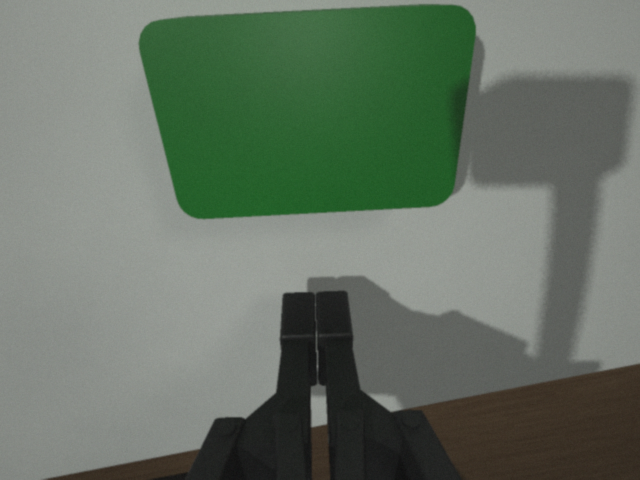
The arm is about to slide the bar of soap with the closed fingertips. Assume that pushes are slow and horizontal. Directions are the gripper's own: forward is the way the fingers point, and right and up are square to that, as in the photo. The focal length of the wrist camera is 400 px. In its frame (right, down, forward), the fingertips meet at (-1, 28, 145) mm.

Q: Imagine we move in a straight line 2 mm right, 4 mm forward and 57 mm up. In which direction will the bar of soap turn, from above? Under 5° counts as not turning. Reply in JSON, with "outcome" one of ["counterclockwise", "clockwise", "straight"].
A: {"outcome": "straight"}
